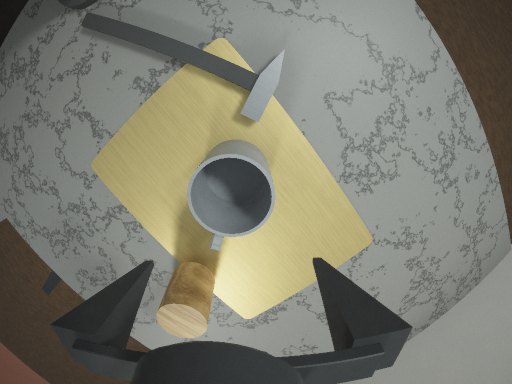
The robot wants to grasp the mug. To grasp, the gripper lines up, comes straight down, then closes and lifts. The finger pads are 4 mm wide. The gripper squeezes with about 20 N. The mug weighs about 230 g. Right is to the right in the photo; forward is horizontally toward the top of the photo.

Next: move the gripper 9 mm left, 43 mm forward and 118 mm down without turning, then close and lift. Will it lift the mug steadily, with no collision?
No

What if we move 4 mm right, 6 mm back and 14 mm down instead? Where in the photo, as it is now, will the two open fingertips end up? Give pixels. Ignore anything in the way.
(166, 258) and (313, 255)

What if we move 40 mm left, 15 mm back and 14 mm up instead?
(101, 286) and (251, 293)
